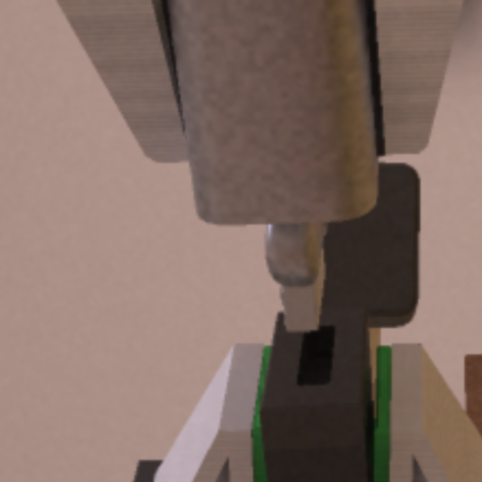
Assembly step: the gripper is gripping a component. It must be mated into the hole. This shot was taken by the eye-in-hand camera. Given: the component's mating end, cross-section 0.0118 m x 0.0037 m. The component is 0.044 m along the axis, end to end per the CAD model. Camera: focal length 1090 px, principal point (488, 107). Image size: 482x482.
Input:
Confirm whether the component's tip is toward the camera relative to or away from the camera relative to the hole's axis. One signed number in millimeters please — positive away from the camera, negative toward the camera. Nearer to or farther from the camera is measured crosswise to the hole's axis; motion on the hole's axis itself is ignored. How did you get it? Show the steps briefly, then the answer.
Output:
Tip at (306, 302), hole at (316, 354)
Gap along the axis ≈ 11.7 mm
Pushed straight in, it lands at (313, 381)
Its miss has a component of 26.7 px toward the camera
Scale that way ≈ 4.95 px/mm
Offset = 26.7 / 4.95 = 5.4 mm
Answer: -5.4

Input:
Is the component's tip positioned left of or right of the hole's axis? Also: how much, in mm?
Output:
Left, 0.7 mm

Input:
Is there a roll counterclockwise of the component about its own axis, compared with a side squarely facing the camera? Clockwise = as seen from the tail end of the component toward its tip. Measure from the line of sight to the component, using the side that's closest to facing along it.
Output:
No

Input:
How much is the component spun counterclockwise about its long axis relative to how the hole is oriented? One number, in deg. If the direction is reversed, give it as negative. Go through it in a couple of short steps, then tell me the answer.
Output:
Across its tip, its midline runs from (291, 303) to (321, 302)
Matched to the hole, that would run from (291, 303) to (321, 302)
So it's rolled about 0°
Answer: 0
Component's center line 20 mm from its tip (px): (292, 153)
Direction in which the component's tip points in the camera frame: [0.01, 0.91, 0.42]
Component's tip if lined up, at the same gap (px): (310, 277)
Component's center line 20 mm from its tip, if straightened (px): (292, 153)
